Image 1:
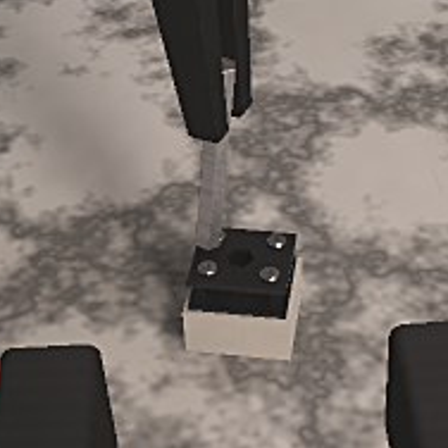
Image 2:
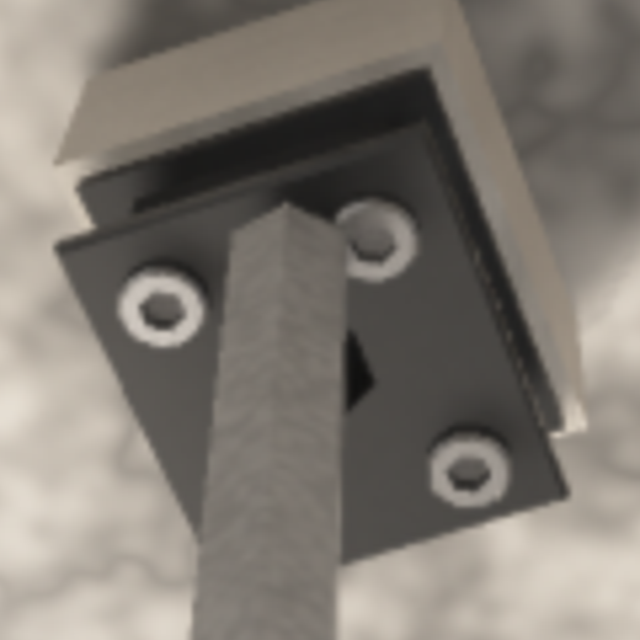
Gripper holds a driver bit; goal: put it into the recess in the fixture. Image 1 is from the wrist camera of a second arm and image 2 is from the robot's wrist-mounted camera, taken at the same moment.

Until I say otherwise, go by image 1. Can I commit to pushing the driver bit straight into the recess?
Not yet. Swing the driver bit's tail end 5° left, pivoting on its tip. Roll it 19° counterclockwise, as seen from its tail end. Shift the driver bit 9.2 mm right and 4.4 mm to the near side. Then slide it straight in.
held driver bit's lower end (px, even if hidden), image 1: [208, 242]
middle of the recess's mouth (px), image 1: [239, 257]
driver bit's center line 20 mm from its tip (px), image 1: [211, 190]
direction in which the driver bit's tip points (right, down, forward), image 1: [-0.15, 0.73, 0.67]
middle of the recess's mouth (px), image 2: [312, 373]
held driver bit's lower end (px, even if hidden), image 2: [290, 254]
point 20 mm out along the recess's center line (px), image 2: [293, 541]
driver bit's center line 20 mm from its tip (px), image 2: [278, 444]
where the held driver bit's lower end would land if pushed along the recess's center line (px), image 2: [293, 235]
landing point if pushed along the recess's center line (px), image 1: [208, 248]
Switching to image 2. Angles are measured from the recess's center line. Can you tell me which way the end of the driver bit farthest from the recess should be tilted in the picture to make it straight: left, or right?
Left
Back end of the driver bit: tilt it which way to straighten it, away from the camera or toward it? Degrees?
Toward the camera, 5°
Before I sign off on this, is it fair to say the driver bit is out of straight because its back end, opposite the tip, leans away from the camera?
Yes
